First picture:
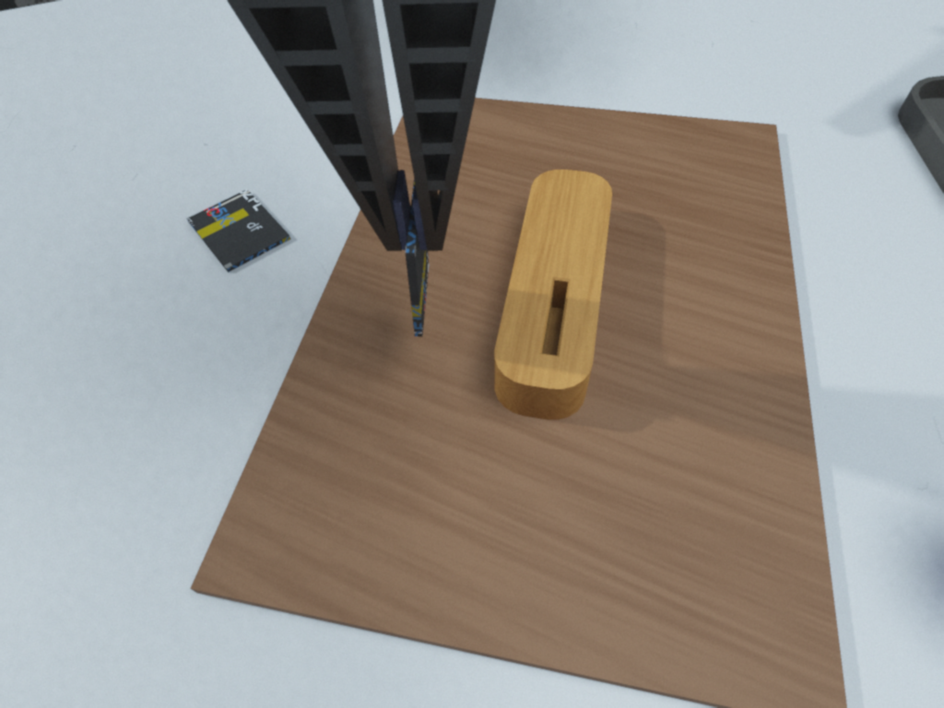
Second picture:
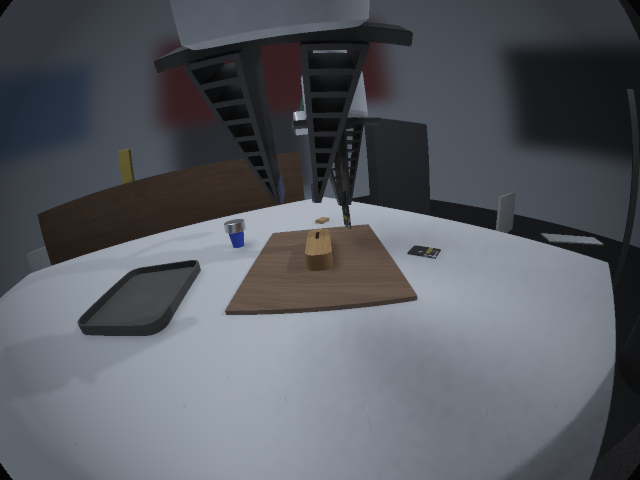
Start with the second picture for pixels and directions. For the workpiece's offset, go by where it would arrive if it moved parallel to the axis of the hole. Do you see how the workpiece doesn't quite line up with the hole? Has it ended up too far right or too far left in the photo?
It's ended up too far right.
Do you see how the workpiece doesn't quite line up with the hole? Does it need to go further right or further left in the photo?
It needs to go further left.
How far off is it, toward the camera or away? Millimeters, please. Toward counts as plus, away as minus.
-5.9 mm
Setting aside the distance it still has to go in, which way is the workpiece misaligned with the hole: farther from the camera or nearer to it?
Farther
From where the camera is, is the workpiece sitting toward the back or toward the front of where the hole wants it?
back
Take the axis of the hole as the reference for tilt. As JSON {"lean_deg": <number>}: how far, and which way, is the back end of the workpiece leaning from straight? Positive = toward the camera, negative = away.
{"lean_deg": -2}
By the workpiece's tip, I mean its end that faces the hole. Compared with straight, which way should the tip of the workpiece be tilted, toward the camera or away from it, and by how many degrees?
Away from the camera, 2°
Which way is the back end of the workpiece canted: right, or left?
It's canted left.
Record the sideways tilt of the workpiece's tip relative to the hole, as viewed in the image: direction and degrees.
Right, 3°
